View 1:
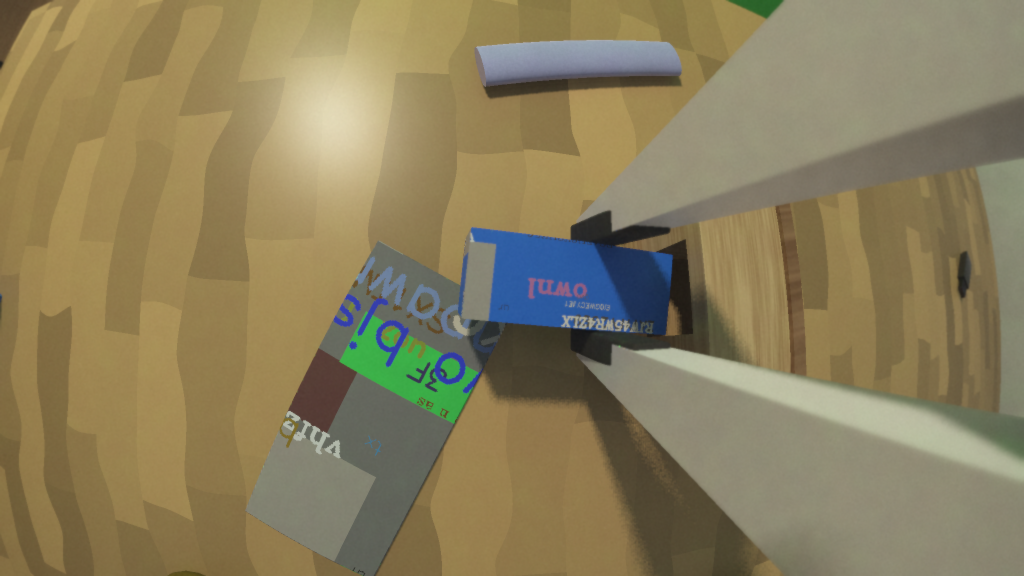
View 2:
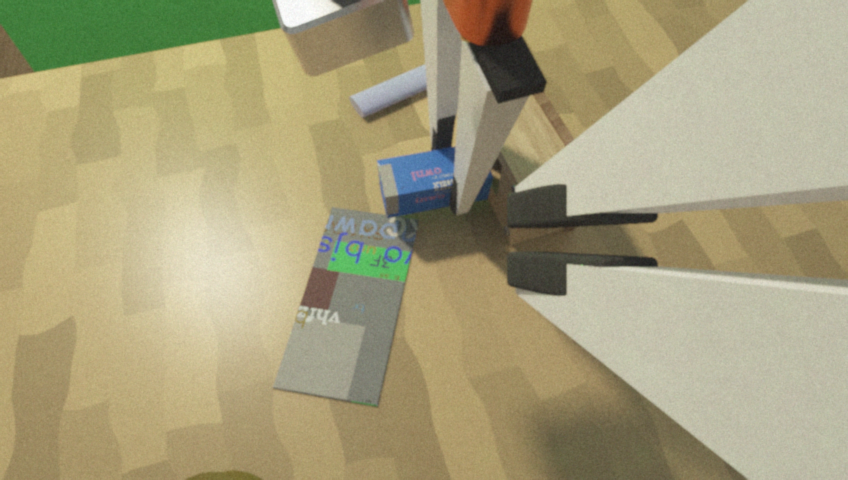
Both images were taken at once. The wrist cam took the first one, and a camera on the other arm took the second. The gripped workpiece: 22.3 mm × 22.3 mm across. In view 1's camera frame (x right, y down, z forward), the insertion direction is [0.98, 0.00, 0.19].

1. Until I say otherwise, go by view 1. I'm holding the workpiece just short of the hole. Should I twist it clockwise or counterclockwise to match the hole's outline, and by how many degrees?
Counterclockwise, 8 degrees.

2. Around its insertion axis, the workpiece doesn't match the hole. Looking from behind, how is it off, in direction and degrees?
Clockwise by 8°

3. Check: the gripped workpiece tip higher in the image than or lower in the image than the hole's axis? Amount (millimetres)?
lower, 1 mm

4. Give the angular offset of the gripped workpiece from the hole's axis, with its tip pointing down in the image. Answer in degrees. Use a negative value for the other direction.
6

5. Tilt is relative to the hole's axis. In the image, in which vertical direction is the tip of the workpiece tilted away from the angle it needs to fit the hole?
Down

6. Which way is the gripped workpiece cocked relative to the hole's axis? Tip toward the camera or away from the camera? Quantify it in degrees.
toward, 1°

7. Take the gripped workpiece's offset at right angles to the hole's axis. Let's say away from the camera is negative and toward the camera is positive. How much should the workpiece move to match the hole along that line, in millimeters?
+4 mm

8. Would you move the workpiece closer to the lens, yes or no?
Yes
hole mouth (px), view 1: [665, 291]
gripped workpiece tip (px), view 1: [651, 294]
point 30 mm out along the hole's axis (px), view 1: [570, 292]
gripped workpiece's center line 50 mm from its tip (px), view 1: [485, 276]
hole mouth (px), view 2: [489, 164]
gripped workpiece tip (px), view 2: [484, 170]
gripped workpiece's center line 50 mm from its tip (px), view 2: [393, 187]
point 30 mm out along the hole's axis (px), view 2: [436, 178]
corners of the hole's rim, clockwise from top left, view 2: [482, 130], [502, 165], [496, 197], [479, 162]
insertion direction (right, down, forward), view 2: [0.95, -0.27, 0.17]
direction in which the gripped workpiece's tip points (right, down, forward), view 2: [0.97, -0.19, 0.12]
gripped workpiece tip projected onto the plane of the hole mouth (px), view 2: [489, 169]
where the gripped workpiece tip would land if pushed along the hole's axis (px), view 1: [658, 294]

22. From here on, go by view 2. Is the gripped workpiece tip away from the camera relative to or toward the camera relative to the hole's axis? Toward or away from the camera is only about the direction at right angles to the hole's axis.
away

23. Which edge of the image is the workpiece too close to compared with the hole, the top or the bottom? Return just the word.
bottom

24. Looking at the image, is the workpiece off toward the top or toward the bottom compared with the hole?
It's off toward the bottom of the image.
